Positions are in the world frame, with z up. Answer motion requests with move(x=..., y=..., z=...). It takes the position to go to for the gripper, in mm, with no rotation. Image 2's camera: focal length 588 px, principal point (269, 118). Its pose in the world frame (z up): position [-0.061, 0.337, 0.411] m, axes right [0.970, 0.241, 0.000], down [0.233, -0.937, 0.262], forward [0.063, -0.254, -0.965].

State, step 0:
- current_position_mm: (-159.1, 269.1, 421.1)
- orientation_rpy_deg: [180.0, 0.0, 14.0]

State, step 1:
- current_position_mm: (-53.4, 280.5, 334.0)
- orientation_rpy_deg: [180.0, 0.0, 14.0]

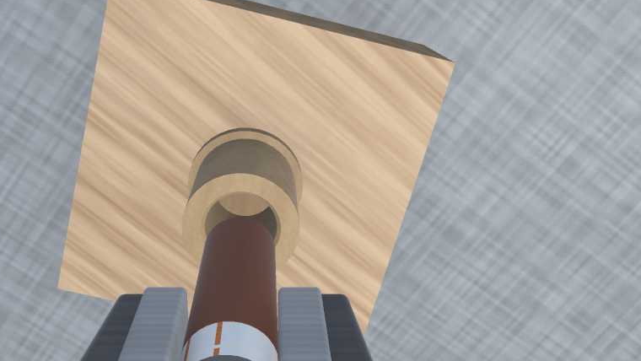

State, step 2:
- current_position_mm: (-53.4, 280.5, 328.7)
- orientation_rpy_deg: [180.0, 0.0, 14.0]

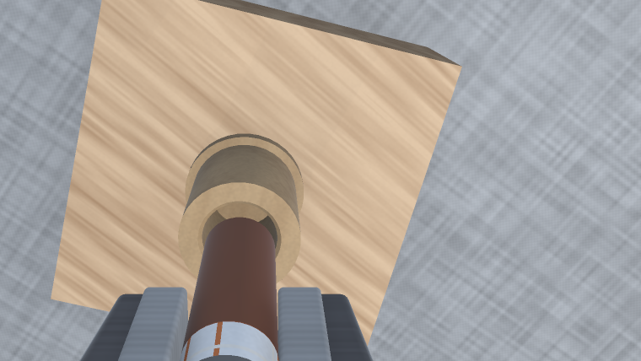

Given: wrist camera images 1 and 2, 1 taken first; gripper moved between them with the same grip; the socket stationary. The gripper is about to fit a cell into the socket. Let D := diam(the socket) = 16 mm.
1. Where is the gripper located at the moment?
(-53.4, 280.5, 328.7)
